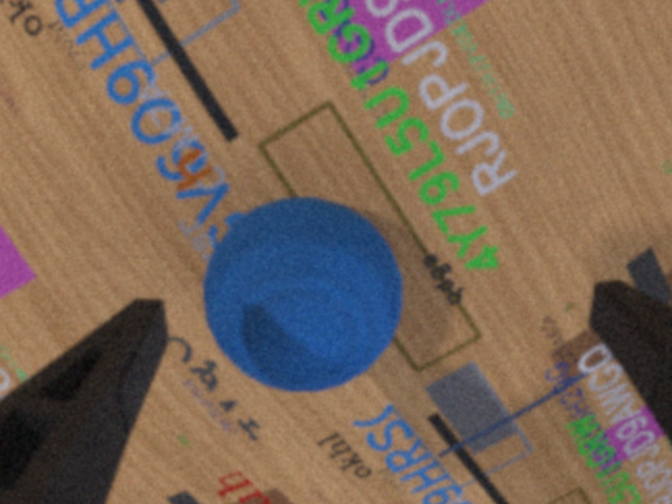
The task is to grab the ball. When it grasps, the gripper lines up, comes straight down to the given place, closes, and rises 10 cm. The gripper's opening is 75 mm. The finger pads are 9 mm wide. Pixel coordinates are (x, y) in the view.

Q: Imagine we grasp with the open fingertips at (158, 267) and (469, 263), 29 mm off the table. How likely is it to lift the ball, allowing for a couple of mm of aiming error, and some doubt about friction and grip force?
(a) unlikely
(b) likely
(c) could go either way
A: b
